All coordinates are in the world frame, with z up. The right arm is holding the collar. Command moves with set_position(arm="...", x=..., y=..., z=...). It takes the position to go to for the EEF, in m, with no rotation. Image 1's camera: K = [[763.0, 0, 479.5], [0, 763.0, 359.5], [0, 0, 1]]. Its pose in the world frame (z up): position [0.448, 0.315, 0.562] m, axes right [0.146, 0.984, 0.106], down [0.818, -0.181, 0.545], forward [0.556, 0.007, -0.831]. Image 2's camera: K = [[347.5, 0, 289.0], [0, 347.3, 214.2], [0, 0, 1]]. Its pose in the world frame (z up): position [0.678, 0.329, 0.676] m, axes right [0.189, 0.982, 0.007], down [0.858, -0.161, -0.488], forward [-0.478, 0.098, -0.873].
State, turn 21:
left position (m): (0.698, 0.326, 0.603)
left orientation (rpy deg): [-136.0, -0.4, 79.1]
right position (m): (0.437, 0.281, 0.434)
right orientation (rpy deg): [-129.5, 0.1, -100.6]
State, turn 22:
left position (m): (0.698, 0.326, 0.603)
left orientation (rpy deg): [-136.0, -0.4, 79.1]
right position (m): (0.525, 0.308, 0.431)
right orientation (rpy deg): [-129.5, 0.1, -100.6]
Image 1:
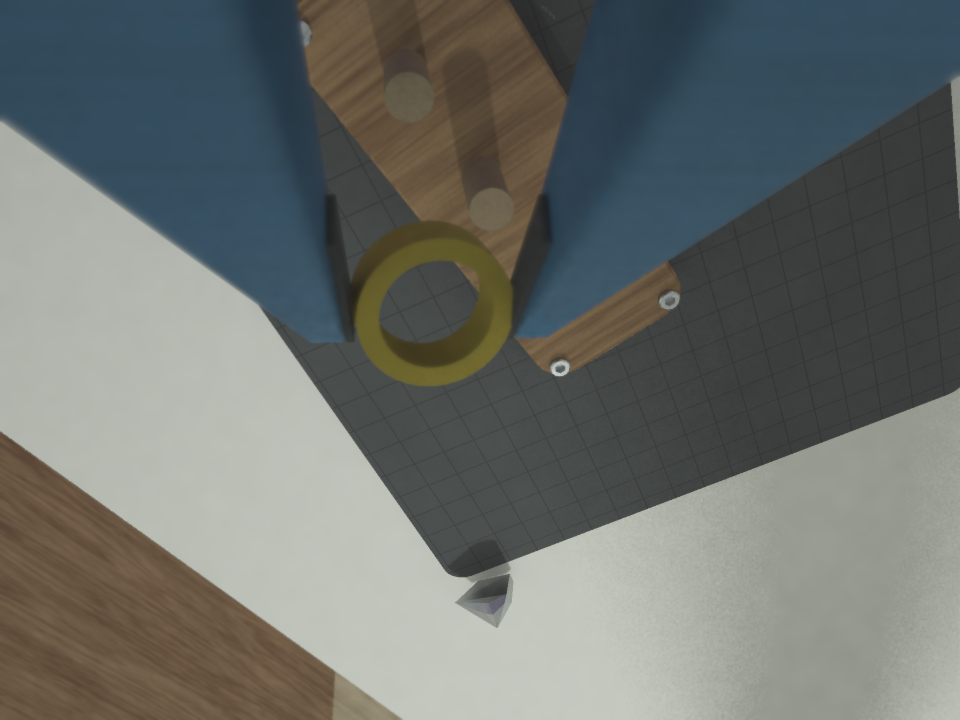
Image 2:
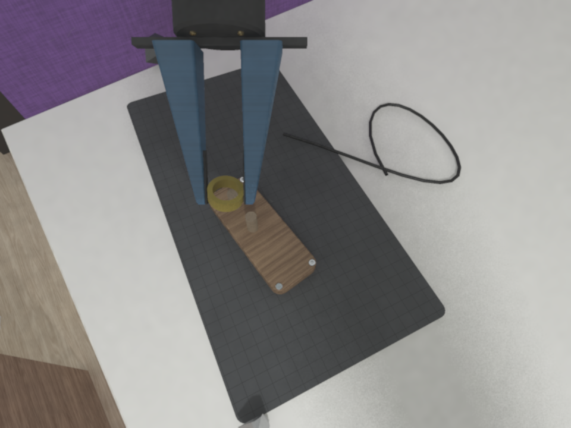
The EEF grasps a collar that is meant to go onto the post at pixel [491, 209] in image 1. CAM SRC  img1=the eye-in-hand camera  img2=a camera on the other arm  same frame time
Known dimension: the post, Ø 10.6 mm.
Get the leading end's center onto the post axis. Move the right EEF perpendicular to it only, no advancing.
set_position(arm="right", x=0.526, y=0.325, z=0.431)

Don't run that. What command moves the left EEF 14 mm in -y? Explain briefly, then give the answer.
Now at (0.698, 0.326, 0.603)
Move by (0.000, -0.014, 0.000)
x: 0.698 + 0.000 = 0.698
y: 0.326 - 0.014 = 0.312
z: 0.603 + 0.000 = 0.603
So: set_position(arm="left", x=0.698, y=0.312, z=0.603)
